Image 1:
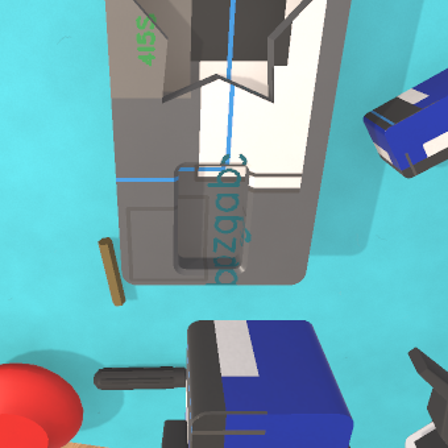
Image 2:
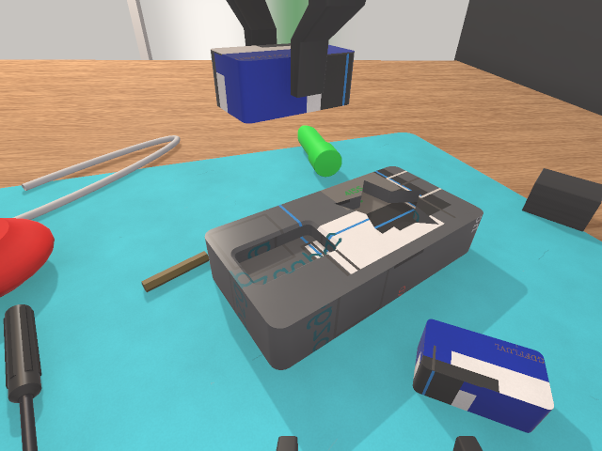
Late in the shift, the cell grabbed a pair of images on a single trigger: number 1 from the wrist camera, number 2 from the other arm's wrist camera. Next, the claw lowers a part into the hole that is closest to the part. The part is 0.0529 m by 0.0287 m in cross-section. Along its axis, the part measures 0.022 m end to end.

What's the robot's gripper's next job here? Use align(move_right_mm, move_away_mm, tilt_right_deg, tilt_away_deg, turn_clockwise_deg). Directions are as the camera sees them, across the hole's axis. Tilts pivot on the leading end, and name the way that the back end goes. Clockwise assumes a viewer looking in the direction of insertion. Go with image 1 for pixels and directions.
align(0.2, 0.4, 0, 0, 0)

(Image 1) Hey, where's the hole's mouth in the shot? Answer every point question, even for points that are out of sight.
(212, 222)

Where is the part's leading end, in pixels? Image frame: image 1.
(243, 400)

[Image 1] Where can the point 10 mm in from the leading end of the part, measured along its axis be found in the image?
(250, 442)

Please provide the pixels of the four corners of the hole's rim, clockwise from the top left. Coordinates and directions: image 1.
(178, 166), (251, 166), (242, 271), (177, 271)

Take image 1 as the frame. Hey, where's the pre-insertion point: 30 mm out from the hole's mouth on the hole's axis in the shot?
(220, 265)

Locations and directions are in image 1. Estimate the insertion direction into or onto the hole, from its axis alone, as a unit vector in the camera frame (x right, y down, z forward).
[0.00, -0.39, 0.92]

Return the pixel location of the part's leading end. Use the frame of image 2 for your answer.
(285, 104)

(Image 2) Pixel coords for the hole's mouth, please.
(286, 248)

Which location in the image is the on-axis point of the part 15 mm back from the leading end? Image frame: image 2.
(285, 67)

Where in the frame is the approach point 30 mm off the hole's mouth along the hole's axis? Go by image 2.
(286, 205)

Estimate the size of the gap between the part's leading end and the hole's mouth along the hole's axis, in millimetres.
82.9

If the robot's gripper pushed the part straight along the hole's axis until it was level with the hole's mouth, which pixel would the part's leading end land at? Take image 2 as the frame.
(286, 248)

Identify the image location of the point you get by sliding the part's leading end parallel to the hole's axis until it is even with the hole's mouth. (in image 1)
(211, 221)

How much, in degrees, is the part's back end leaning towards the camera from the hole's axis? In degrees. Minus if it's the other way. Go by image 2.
0
